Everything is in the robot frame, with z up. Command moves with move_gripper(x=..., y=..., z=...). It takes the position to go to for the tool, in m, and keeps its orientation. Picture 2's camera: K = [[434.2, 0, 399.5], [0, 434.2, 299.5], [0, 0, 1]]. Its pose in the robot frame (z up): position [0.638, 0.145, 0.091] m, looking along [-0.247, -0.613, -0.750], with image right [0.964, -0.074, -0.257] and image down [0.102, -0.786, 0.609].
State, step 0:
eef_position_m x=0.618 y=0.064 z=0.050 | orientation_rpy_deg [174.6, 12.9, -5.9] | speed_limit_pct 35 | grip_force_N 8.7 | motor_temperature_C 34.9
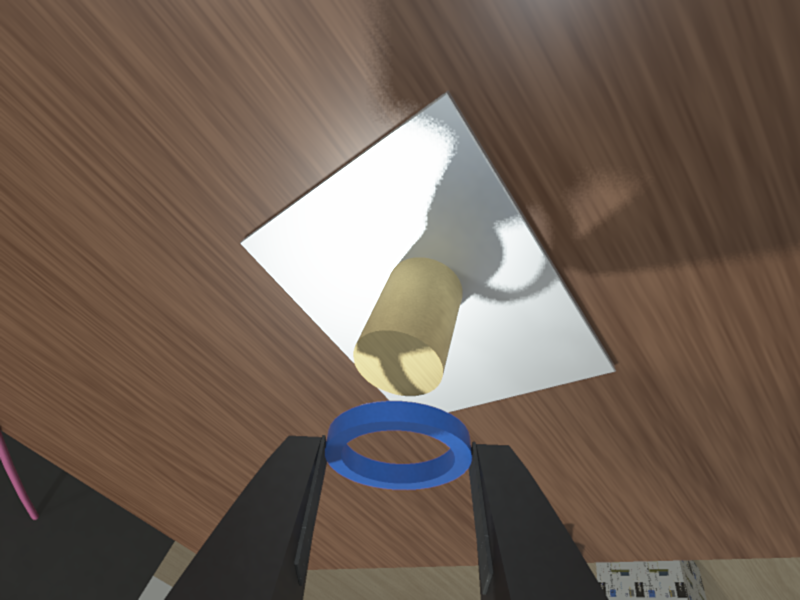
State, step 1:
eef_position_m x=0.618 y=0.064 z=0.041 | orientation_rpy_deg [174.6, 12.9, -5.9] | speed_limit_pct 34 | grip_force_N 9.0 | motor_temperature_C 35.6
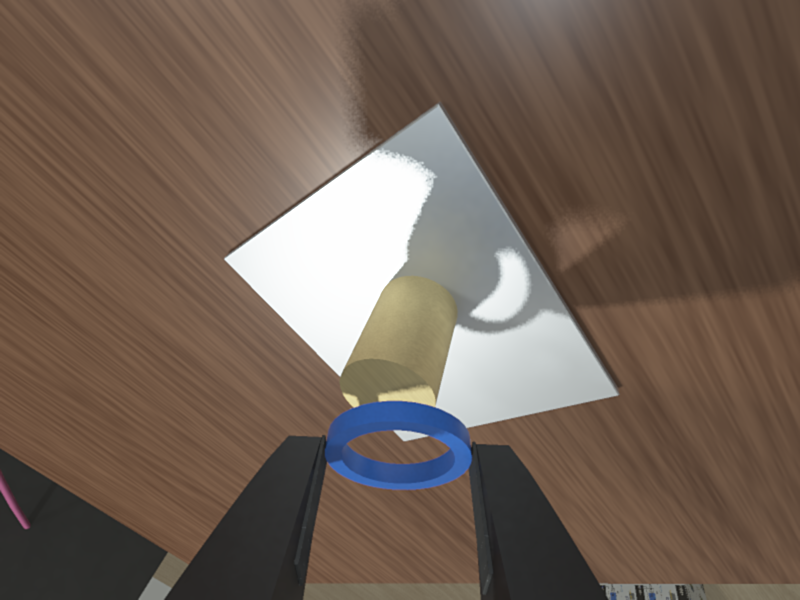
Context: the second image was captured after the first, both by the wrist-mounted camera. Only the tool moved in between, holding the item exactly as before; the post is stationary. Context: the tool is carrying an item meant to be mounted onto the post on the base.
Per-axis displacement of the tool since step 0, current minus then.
x=0.000 y=0.000 z=-0.009

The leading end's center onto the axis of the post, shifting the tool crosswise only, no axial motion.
move_gripper(x=0.614, y=0.070, z=0.041)

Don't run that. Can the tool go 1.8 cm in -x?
move_gripper(x=0.600, y=0.064, z=0.041)

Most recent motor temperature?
35.6 C
